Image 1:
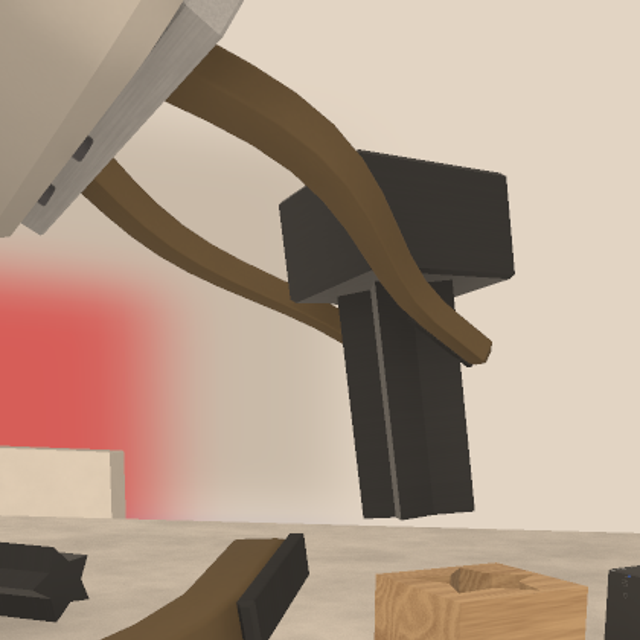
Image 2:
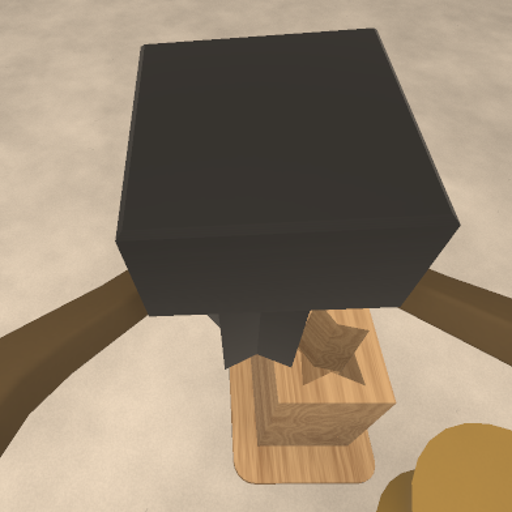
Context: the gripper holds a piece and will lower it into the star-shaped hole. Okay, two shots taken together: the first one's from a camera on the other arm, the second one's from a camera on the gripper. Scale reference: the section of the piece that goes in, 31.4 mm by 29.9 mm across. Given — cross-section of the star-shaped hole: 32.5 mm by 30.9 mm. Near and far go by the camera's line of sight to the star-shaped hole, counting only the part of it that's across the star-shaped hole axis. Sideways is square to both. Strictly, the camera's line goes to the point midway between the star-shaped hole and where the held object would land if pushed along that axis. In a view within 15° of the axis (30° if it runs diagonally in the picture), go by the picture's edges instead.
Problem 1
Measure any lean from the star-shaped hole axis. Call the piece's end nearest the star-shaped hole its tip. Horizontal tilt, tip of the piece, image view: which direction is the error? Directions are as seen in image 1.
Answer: Right

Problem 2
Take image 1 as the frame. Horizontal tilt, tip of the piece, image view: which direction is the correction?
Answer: Left

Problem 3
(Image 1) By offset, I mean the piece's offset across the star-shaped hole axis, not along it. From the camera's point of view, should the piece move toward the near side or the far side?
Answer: Toward the near side.

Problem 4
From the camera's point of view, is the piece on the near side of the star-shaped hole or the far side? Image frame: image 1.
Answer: The far side.

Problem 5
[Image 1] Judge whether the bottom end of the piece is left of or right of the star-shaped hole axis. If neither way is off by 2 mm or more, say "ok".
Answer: left

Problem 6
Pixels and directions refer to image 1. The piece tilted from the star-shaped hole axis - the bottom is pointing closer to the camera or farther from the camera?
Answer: closer

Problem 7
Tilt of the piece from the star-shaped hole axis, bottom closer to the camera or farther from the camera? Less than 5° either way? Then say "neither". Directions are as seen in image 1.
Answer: neither
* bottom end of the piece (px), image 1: [425, 512]
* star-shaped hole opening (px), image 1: [480, 580]
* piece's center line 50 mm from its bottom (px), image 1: [404, 322]
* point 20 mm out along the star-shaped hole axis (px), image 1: [484, 499]
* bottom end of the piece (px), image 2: [254, 325]
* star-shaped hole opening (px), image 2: [325, 344]
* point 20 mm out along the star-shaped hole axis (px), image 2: [342, 315]
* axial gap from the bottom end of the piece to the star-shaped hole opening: 1.4 cm
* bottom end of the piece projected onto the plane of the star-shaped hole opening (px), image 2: [249, 344]
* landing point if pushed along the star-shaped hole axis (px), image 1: [423, 563]

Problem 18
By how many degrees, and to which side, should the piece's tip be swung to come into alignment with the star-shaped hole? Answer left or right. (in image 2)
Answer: 3 degrees, left

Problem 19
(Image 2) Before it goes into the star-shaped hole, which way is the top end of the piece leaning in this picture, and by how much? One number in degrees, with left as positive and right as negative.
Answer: 3°
